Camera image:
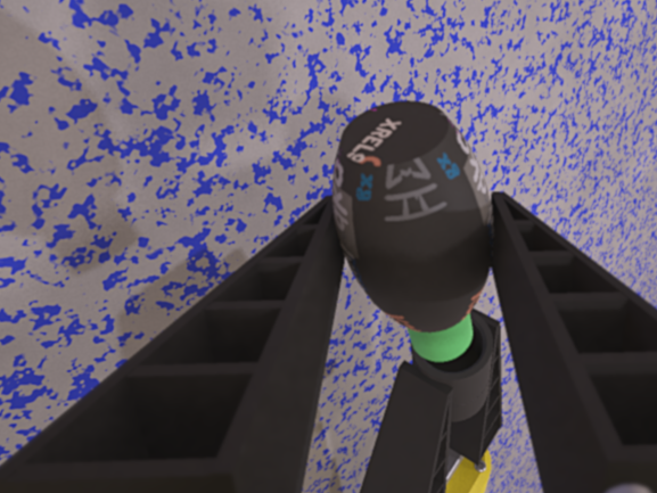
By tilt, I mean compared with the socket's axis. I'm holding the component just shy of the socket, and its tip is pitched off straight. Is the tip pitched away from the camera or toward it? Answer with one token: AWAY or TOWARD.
TOWARD

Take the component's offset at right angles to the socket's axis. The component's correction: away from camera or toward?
Away from the camera.

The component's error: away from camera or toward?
Toward the camera.

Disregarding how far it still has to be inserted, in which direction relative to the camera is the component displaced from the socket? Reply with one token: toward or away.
toward

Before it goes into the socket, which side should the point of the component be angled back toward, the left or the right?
It should be angled back toward the left.

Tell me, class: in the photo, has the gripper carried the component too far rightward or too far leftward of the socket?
It has carried it too far leftward.
